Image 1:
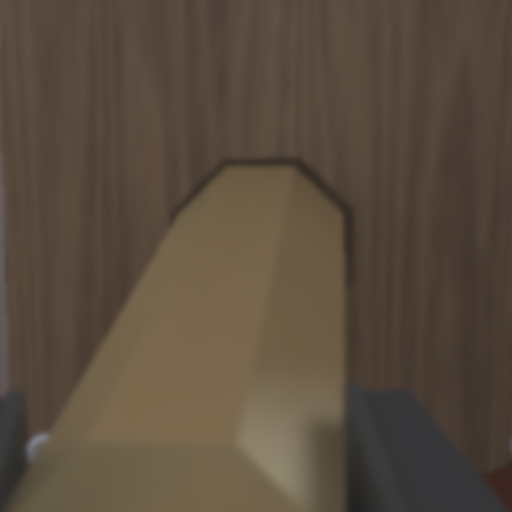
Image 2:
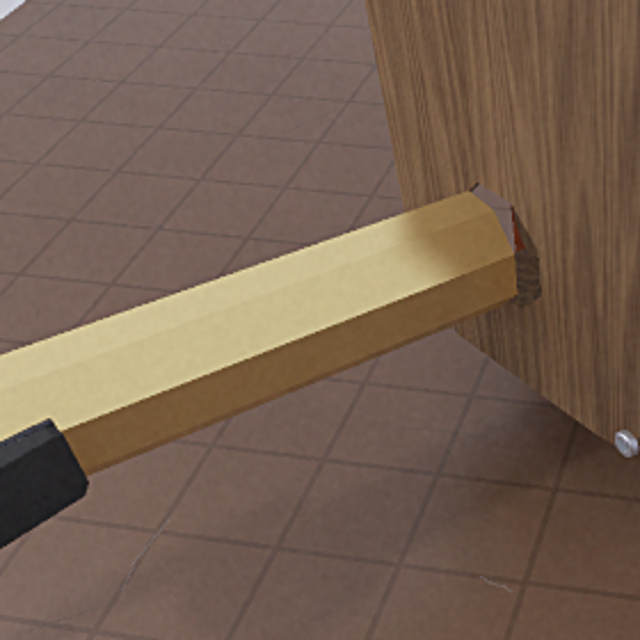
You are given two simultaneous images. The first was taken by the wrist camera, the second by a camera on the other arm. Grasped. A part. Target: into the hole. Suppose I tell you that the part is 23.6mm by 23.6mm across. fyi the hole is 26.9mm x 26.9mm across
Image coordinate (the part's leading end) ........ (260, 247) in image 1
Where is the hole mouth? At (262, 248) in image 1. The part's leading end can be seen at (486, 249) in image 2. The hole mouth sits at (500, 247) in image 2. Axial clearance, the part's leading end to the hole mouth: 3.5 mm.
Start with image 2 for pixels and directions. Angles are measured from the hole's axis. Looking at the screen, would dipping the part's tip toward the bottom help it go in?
No

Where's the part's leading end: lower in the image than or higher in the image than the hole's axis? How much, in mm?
1.0 mm higher

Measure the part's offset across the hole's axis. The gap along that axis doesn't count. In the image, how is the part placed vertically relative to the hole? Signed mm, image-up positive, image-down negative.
+1.0 mm

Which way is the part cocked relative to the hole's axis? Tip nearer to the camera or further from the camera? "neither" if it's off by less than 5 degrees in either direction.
neither
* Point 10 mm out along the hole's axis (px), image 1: (266, 265)
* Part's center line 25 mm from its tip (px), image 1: (250, 287)
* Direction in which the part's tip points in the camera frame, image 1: [0.12, -0.16, 0.98]
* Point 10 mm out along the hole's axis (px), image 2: (463, 266)
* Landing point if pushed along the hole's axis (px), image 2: (498, 243)
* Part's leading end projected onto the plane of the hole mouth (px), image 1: (259, 242)

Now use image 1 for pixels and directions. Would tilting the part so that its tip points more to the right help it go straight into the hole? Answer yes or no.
no
